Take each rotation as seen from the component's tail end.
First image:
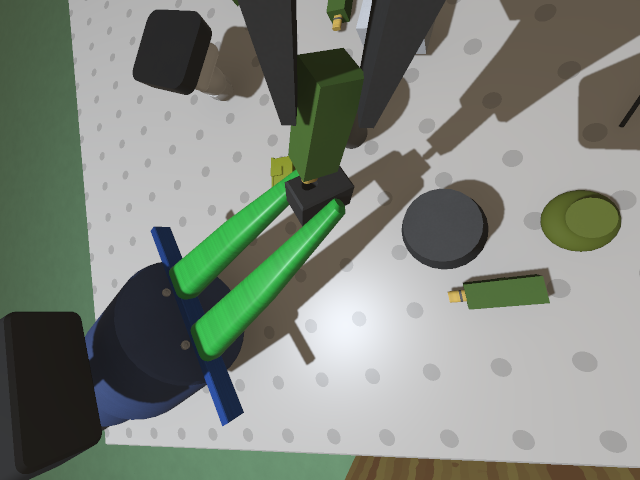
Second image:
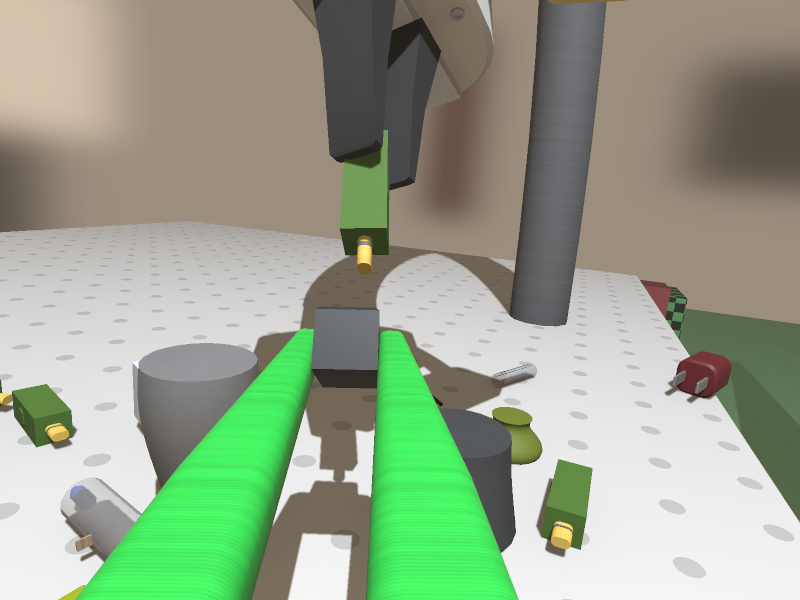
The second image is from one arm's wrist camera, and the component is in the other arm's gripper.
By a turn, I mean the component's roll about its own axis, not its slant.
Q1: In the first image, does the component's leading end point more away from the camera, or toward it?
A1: away
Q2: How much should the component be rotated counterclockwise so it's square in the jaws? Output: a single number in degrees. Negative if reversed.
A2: -27
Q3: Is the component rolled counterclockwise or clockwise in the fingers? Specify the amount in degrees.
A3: 27° counterclockwise
